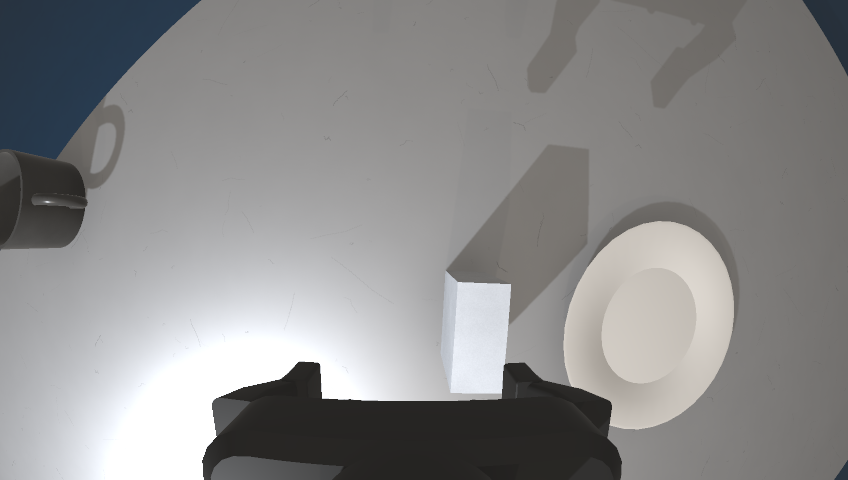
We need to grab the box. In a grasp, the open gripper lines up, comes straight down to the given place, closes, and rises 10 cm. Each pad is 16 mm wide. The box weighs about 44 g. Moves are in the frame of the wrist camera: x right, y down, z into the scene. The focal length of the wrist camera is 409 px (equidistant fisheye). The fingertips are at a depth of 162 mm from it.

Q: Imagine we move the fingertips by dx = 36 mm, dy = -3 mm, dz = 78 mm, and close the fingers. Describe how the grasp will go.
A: It's held firmly, and lifts cleanly.
